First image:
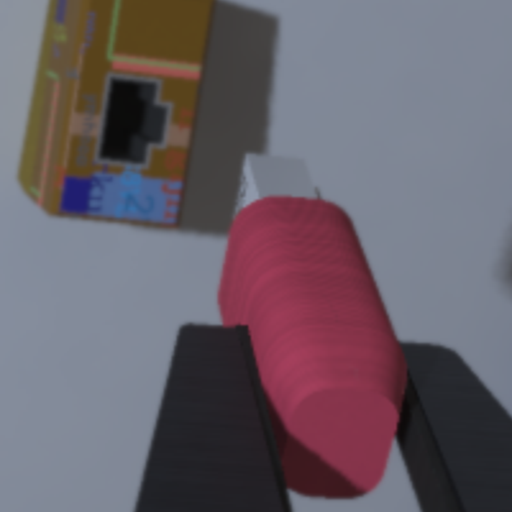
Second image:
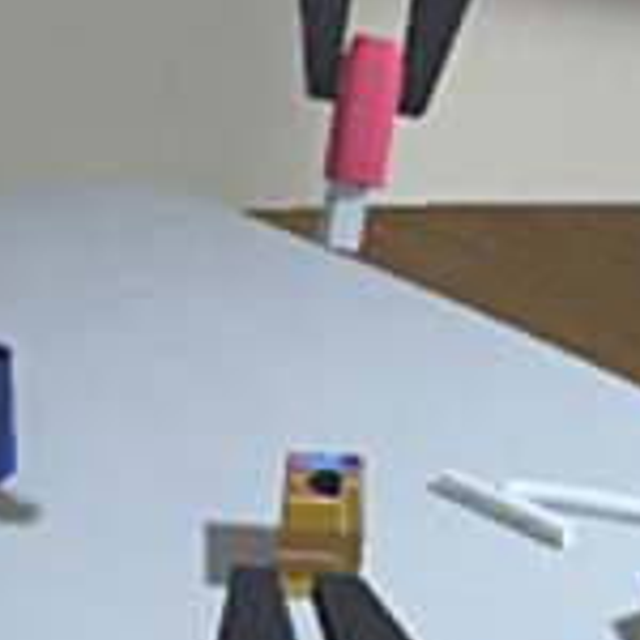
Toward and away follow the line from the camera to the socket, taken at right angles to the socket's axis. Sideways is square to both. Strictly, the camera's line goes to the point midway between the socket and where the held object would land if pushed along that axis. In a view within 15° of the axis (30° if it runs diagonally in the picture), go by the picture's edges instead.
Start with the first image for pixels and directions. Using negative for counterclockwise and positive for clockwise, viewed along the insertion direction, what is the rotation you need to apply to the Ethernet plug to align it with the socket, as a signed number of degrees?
+4°
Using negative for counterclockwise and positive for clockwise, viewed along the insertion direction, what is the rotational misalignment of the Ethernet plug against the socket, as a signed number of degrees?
-4°
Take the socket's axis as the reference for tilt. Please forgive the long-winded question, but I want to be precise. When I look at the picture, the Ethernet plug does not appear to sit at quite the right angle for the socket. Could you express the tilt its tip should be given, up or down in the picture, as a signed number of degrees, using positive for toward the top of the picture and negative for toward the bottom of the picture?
-19°
